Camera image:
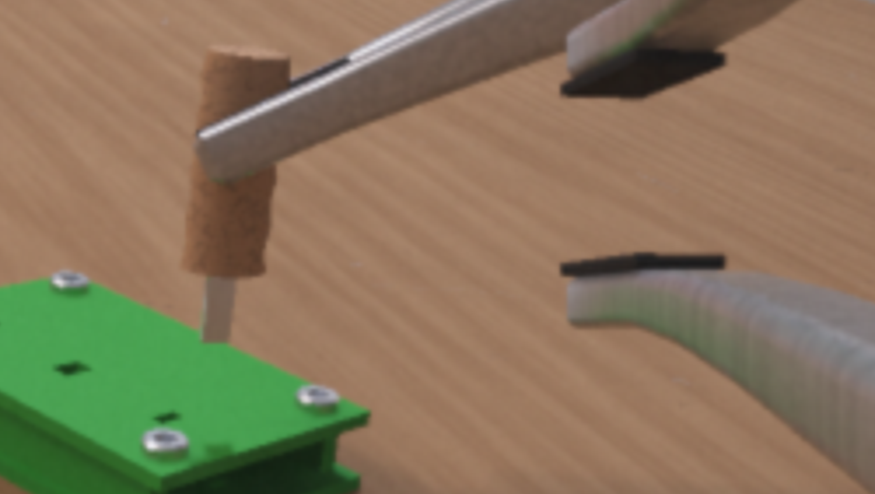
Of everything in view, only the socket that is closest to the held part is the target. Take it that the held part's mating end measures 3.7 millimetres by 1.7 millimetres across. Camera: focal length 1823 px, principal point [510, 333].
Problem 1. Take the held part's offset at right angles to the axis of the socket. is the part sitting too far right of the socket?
yes
